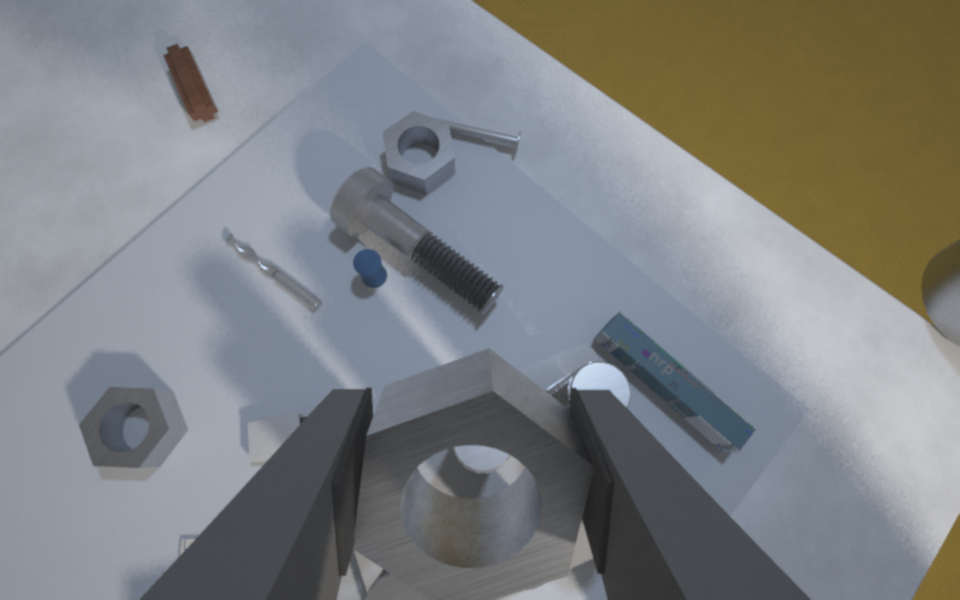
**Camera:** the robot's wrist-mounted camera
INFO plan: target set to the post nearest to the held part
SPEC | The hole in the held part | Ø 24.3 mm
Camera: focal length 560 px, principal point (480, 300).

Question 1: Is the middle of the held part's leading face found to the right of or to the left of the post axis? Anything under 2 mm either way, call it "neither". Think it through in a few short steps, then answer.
Leading end at (471, 447), post at (483, 439)
Gap along the axis ≈ 90.3 mm
Pushed straight on, it lands at (468, 446)
Its miss has a component of 14.8 px to the left
Scale that way ≈ 2.75 px/mm
Offset = 14.8 / 2.75 = 5.4 mm
So: left
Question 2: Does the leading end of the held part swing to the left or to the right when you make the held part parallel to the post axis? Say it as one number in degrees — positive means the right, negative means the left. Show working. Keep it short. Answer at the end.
Leading end at (471, 447)
20 mm back along its center line: (471, 507)
If it were straight, that would be at (472, 448)
The difference has a component of 0.7 px to the left
At about 5.81 px/mm, that's 0.7 / 5.81 = 0.1 mm
Its tail end leans asin(0.1 / 20) = 0° that way
So: 0
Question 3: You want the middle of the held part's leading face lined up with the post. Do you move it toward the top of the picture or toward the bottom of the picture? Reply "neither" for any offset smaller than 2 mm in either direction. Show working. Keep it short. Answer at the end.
Leading end at (471, 447), post at (483, 439)
Gap along the axis ≈ 90.3 mm
Pushed straight on, it lands at (468, 446)
Its miss has a component of 7.0 px toward the bottom of the picture
Scale that way ≈ 2.84 px/mm
Offset = 7.0 / 2.84 = 2.5 mm
So: up
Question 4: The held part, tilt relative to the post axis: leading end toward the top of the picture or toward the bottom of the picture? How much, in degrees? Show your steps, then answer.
Leading end at (471, 447)
20 mm back along its center line: (471, 507)
If it were straight, that would be at (472, 448)
The difference has a component of 60.2 px toward the bottom of the picture
At about 6.09 px/mm, that's 60.2 / 6.09 = 9.9 mm
Its tail end leans asin(9.9 / 20) = 30° that way, so its leading end points toward the top of the picture
So: up, 30 degrees
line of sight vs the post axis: 2 degrees
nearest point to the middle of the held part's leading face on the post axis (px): (497, 435)
